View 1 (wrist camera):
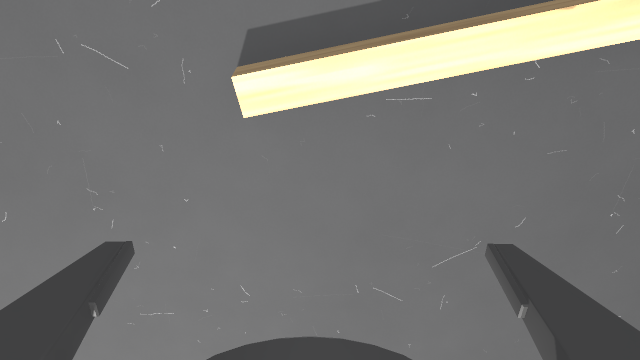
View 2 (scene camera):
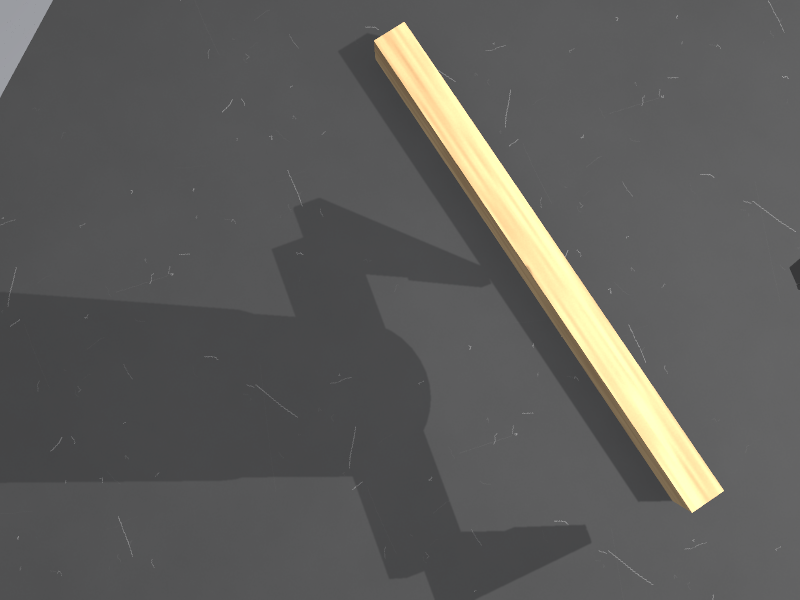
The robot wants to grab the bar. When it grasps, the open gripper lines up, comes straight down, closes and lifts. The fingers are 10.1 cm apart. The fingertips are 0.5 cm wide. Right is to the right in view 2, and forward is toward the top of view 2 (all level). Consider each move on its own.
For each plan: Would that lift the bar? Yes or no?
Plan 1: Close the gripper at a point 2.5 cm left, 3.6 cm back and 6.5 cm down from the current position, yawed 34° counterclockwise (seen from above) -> No
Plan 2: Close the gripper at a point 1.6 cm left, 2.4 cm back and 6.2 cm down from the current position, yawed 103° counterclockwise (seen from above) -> Yes
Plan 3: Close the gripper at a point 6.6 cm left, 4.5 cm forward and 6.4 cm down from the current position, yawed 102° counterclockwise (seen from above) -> Yes
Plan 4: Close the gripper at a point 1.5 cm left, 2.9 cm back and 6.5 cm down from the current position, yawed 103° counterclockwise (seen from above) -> Yes
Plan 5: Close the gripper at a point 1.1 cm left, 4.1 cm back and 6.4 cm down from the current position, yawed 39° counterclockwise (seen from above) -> No
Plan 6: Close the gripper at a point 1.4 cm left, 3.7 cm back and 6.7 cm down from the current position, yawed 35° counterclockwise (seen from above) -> No
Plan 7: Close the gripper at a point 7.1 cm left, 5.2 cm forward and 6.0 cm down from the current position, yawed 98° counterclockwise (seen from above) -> Yes
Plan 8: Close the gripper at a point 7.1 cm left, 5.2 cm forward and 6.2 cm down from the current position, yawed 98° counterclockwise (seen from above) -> Yes
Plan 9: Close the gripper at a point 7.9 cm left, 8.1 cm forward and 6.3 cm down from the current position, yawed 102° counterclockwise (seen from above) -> Yes
